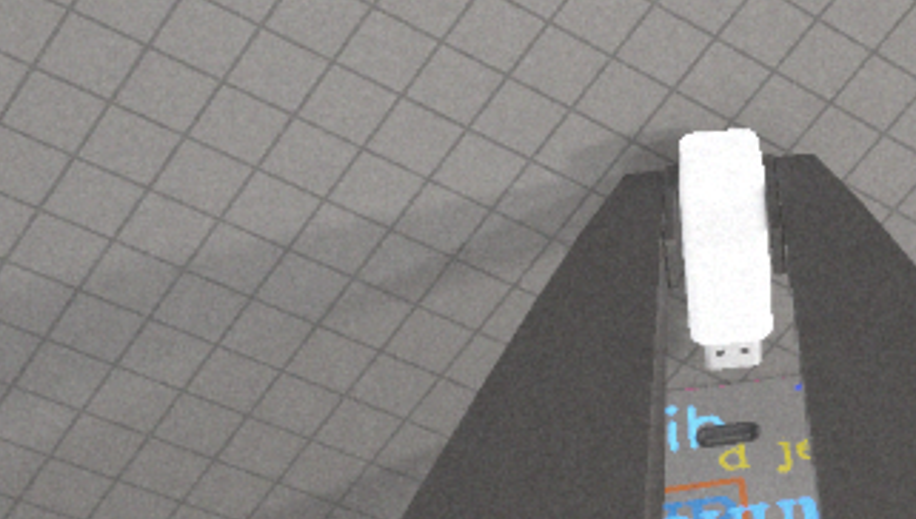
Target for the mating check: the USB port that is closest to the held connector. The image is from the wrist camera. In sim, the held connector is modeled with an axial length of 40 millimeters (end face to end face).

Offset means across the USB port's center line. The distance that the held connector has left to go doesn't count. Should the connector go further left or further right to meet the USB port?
left
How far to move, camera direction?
4 mm toward the camera.
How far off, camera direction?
4 mm too far from the camera.
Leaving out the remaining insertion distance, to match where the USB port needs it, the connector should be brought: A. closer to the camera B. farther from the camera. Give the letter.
A
